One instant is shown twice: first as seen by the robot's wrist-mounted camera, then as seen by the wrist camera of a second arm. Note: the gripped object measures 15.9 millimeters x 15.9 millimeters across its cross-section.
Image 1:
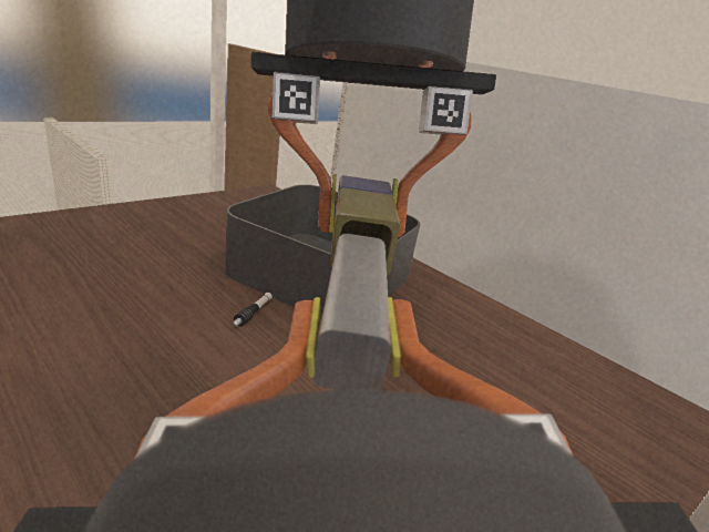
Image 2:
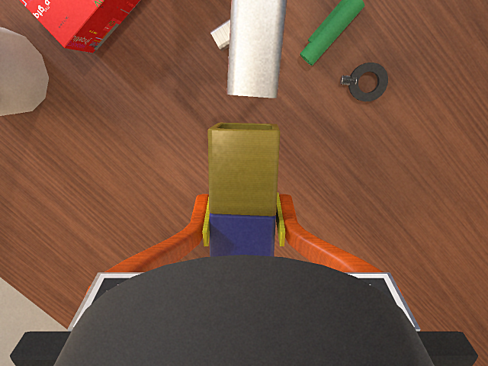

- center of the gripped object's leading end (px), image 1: [359, 257]
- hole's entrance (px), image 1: [364, 246]
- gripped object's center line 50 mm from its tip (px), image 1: [352, 344]
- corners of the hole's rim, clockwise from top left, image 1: [342, 219], [393, 226], [384, 271], [335, 265]
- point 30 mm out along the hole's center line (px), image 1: [366, 290]
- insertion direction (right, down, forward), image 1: [-0.01, -0.48, 0.88]
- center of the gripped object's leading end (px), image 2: [252, 94]
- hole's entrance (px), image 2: [245, 126]
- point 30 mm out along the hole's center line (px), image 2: [247, 28]
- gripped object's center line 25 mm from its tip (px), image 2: [259, 8]
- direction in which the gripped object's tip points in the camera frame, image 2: [-0.07, 0.94, 0.33]
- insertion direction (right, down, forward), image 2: [-0.02, 0.96, 0.28]
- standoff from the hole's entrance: 10.2 mm
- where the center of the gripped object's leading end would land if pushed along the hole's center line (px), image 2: [251, 126]
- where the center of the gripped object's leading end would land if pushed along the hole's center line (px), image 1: [358, 244]

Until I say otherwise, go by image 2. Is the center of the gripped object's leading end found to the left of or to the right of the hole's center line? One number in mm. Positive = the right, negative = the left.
2.0

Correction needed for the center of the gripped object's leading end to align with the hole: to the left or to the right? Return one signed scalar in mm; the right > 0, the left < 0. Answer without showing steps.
-2.0

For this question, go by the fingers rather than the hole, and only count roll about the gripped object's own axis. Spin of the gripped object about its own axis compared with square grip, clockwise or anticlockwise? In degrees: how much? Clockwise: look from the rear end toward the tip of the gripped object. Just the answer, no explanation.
clockwise, 8.7 deg

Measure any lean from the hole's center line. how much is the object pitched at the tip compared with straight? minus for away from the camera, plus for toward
-3.2°

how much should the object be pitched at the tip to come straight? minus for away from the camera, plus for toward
+3.2°

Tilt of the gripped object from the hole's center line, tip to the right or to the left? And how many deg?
left, 3.0 deg

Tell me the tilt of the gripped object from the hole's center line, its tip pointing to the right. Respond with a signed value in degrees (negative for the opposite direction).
-3.0

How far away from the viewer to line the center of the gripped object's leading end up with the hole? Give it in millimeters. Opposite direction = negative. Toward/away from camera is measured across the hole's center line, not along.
0.4

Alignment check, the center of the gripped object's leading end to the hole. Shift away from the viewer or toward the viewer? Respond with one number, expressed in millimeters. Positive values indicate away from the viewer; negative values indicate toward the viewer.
0.4
